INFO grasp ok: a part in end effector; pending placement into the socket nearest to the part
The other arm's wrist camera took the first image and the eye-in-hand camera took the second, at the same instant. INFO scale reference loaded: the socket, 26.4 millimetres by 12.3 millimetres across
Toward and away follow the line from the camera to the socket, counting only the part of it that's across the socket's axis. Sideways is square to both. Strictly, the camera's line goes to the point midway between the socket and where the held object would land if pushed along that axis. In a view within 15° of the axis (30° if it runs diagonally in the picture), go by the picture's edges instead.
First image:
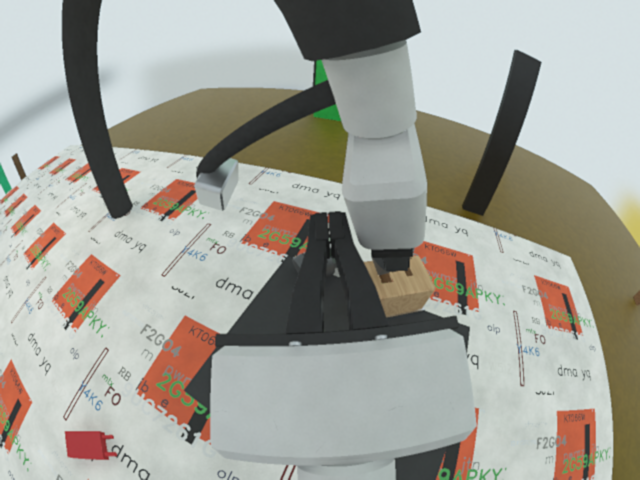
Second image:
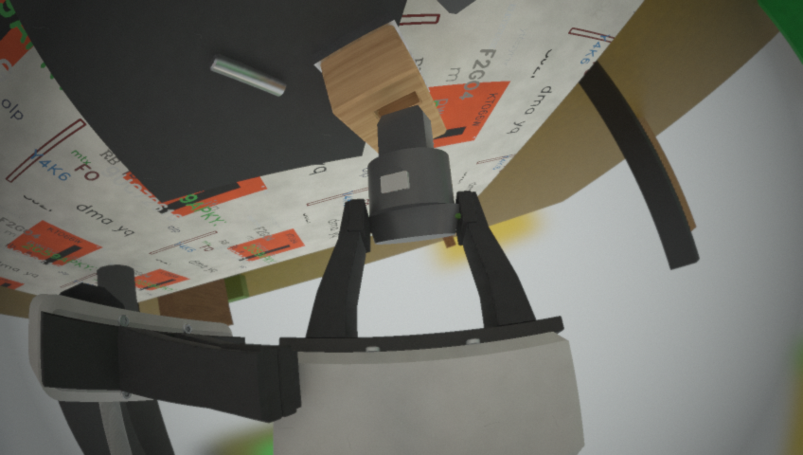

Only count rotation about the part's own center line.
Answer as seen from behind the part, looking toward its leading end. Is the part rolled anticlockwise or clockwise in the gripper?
anticlockwise

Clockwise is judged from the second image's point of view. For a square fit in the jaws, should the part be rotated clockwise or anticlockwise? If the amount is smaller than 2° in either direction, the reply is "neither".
clockwise
